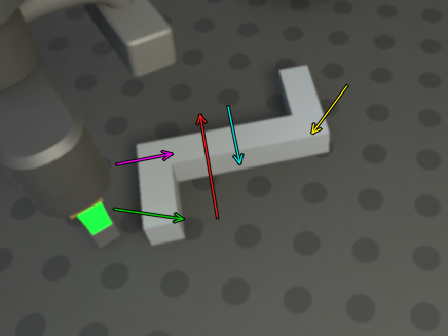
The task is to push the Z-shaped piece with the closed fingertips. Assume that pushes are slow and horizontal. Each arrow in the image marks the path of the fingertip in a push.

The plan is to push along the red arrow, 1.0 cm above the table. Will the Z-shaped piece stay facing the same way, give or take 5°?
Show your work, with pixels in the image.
The push goes from (217, 217) to (200, 115).
In the image, it goes mostly up.
The center of mass is at (235, 148).
The push's line passes left of the center of mass.
Pushing up, left of the center of mass, turns it clockwise.
Answer: No.
